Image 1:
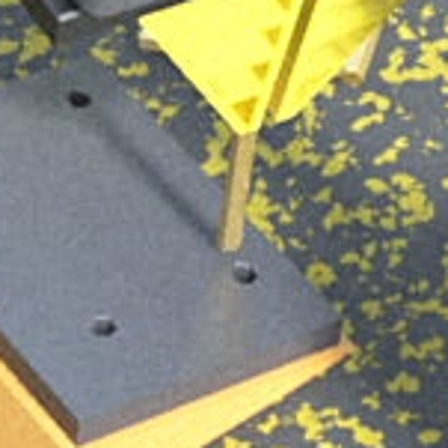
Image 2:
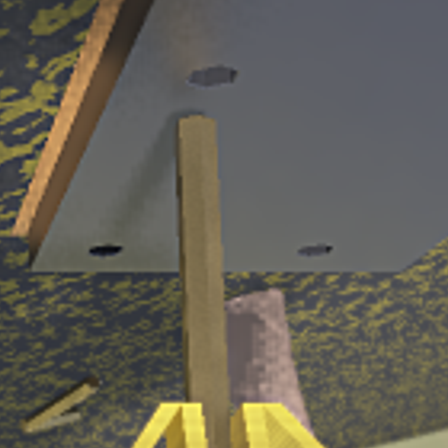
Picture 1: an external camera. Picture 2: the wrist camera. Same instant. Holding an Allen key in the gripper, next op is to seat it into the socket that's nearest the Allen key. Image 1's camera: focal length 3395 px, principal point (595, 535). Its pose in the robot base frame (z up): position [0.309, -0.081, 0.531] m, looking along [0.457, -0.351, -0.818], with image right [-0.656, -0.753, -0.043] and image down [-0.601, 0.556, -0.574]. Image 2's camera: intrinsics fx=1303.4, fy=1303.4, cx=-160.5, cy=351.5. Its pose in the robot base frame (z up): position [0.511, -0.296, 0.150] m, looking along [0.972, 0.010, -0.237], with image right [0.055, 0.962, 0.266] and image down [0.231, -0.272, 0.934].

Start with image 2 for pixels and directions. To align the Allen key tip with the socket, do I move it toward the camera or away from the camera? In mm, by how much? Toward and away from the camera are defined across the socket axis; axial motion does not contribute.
toward, 5 mm

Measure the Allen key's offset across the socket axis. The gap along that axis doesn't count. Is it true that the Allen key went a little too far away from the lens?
Yes

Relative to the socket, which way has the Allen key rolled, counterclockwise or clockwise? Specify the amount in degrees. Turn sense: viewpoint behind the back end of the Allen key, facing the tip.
Hard to tell from this view: somewhere between 16 degrees clockwise and 15 degrees counterclockwise. A closer look or another angle would help.

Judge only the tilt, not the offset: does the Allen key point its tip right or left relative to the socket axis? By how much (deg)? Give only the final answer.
right, 1 degree
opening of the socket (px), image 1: (243, 273)
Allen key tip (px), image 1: (227, 244)
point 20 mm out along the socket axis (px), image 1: (255, 179)
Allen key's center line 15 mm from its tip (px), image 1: (238, 172)
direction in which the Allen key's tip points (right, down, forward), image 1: [-0.19, 0.70, 0.69]
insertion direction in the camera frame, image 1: [-0.17, 0.69, 0.70]
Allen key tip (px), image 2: (194, 121)
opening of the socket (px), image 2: (212, 77)
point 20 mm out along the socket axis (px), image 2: (228, 286)
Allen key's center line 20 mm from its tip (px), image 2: (203, 324)
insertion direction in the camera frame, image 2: [0.00, -0.97, 0.25]
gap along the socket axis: 2 mm
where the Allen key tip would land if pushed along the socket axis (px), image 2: (193, 103)
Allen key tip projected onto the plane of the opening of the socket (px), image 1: (226, 253)

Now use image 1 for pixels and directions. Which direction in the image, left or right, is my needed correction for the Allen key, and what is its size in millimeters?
Right, 3 mm

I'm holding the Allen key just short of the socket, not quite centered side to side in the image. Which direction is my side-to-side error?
Leftward.
